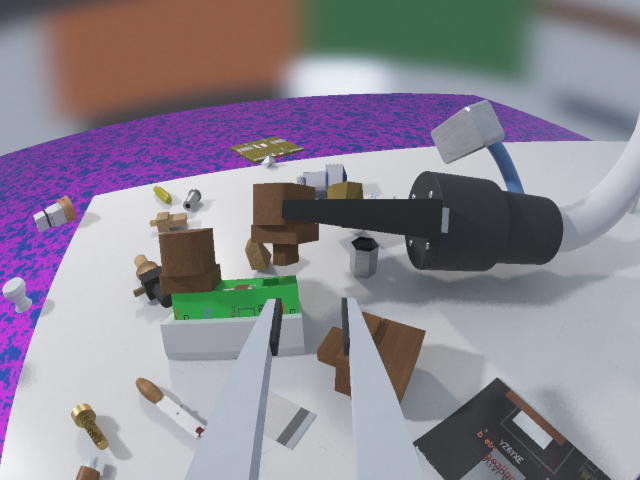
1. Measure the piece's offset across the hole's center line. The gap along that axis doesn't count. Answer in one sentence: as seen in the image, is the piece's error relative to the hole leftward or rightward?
Its error is rightward.

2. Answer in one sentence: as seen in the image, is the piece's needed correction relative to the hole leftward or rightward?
Its needed correction is leftward.

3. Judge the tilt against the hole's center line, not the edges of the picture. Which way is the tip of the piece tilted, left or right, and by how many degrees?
Left, 3.6 degrees
